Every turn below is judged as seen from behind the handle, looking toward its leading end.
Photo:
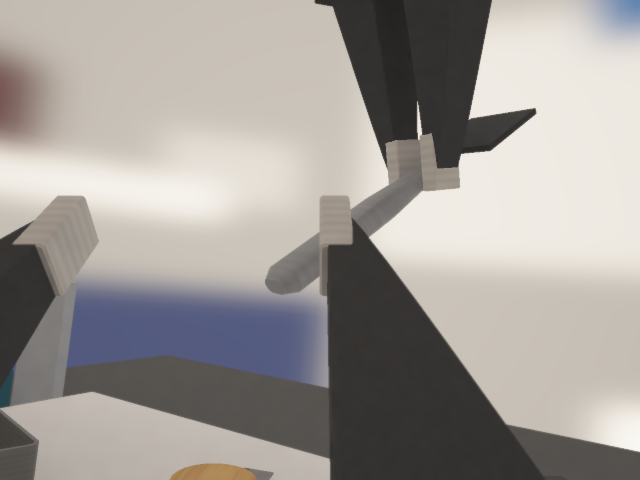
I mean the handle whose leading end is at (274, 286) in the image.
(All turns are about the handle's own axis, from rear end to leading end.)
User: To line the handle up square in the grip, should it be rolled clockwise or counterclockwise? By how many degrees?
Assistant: Clockwise, 4°
